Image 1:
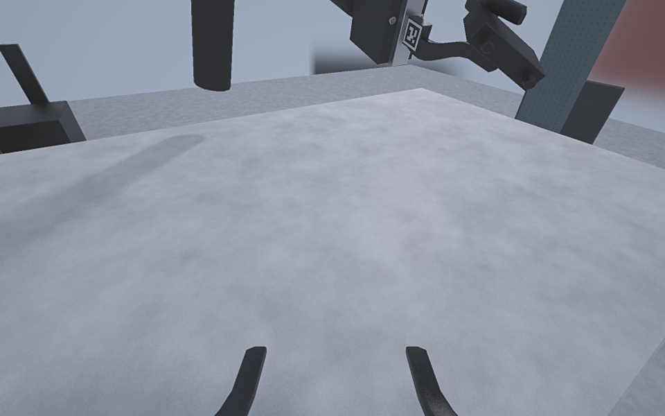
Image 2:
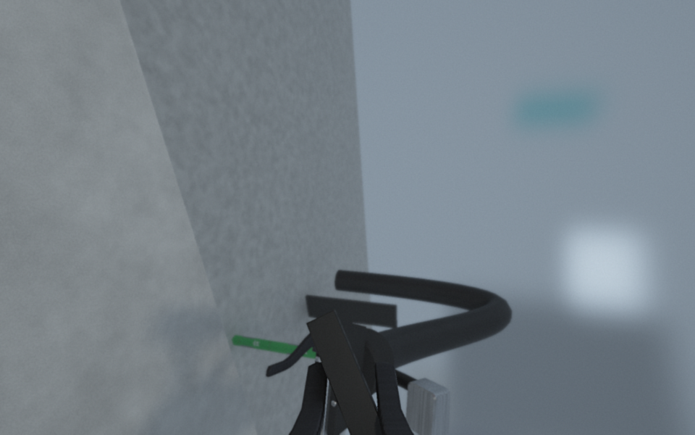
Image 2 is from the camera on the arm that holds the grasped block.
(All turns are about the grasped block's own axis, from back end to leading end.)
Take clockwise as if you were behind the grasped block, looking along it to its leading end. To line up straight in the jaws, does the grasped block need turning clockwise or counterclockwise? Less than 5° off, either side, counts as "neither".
clockwise
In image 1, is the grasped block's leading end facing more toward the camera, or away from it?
toward
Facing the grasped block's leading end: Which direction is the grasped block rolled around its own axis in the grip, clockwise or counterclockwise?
clockwise
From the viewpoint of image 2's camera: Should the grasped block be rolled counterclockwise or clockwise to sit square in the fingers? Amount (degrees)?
25° clockwise
